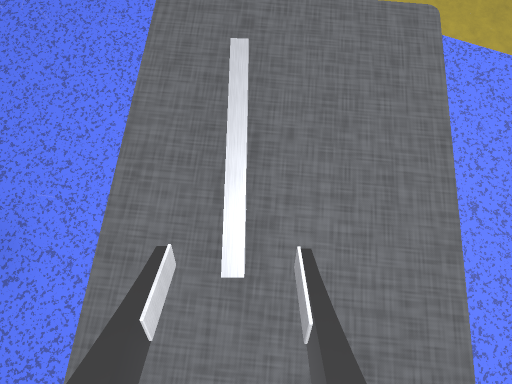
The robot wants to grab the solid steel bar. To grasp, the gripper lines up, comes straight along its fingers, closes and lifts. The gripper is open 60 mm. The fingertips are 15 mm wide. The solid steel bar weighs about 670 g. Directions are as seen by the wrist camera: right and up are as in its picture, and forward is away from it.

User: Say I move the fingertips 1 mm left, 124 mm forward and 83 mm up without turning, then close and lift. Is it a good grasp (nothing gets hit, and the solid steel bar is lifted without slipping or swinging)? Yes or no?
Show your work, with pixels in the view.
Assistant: Open fingertips: [212, 137] and [275, 138]
Their height above the table: 12 mm
Way in: clear.
The fingers overlap it by 20 mm from their tips.
Width at the pads: 18 mm
Once gripped, the pads press on it head-on.
Weight: about 670 g
Center of mass: [237, 147]
The pads can hold that.
Answer: Yes

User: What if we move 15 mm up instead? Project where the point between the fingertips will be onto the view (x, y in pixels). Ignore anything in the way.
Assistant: [234, 224]

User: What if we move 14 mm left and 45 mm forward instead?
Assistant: [219, 239]

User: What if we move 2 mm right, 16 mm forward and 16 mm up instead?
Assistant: [241, 219]

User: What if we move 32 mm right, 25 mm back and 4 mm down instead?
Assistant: [310, 280]

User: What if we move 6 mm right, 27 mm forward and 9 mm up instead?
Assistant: [247, 230]

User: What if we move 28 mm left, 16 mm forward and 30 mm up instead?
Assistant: [187, 195]

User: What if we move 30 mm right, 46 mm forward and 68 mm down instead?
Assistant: [284, 341]

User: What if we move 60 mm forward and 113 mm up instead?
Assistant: [241, 79]
